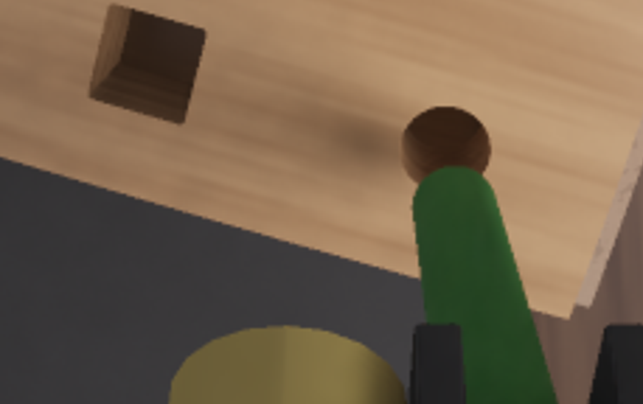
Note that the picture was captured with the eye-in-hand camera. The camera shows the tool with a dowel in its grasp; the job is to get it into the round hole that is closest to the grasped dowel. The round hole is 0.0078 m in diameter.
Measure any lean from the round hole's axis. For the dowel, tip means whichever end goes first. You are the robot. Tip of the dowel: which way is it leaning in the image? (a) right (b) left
b
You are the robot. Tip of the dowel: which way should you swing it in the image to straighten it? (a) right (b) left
a
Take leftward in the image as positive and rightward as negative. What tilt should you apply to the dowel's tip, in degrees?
-3°
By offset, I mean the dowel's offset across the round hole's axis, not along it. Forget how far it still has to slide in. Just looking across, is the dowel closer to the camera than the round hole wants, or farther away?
farther away
